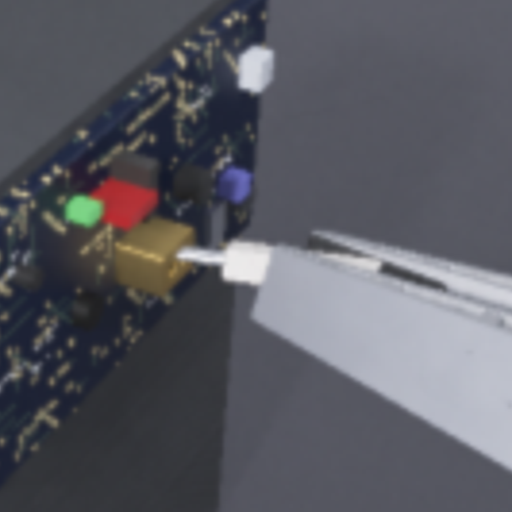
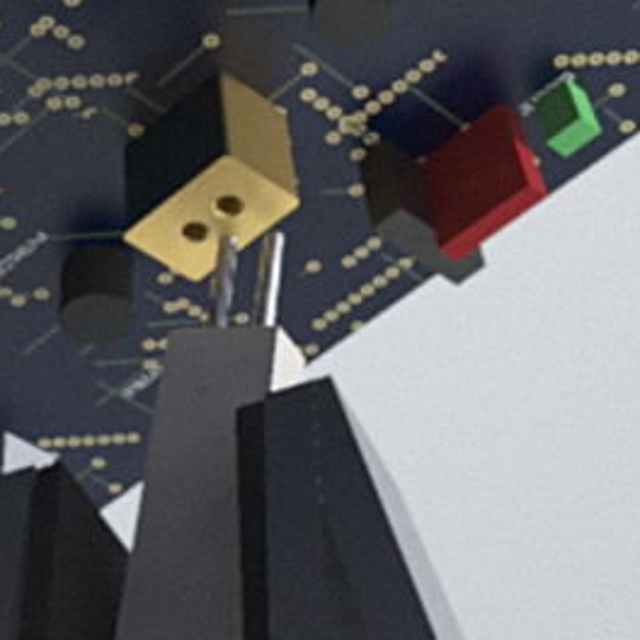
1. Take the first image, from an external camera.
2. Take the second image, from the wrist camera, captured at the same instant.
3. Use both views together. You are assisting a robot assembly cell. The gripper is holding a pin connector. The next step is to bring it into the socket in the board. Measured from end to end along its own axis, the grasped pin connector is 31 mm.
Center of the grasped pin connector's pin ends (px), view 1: (180, 253)
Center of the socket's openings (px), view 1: (178, 263)
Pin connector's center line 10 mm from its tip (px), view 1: (244, 261)
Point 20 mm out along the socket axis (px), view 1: (294, 300)
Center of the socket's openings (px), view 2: (211, 219)
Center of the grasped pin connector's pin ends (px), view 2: (250, 238)
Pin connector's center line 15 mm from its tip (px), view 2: (220, 463)
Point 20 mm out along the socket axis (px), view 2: (233, 497)
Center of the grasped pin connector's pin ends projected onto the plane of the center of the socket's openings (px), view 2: (249, 228)
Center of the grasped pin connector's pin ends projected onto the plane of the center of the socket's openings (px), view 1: (175, 251)

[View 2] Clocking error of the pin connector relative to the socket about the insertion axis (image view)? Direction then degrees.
CW 22 deg

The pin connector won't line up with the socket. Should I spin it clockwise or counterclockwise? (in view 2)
Spin it 22° counterclockwise.

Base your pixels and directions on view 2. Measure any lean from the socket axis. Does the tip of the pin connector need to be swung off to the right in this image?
No.

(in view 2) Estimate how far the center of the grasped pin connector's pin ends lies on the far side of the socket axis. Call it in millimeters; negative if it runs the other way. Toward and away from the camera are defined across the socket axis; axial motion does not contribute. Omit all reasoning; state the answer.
1

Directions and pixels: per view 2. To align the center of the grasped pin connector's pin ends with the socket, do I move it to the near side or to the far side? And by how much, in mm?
1 mm to the near side

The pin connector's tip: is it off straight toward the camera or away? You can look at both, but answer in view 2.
Toward, by 12°.

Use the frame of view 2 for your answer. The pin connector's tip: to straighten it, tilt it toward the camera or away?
Away, by 12°.

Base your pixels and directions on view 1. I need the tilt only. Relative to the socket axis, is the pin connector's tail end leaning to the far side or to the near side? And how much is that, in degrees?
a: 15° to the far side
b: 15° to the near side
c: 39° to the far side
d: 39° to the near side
a

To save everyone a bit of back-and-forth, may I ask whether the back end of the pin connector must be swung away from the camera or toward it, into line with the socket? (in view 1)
Toward
